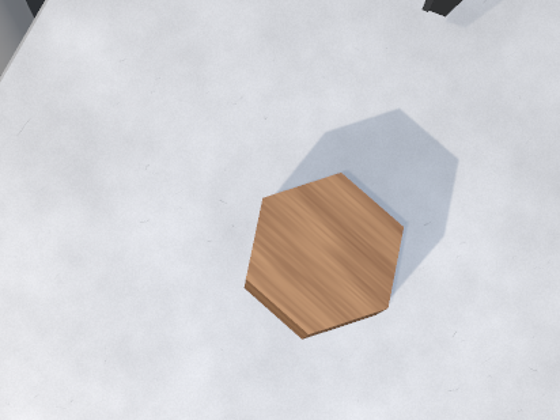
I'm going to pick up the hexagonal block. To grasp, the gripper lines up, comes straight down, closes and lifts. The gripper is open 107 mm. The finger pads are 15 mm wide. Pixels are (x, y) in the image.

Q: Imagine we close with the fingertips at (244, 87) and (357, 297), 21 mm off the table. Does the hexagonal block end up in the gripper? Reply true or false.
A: false
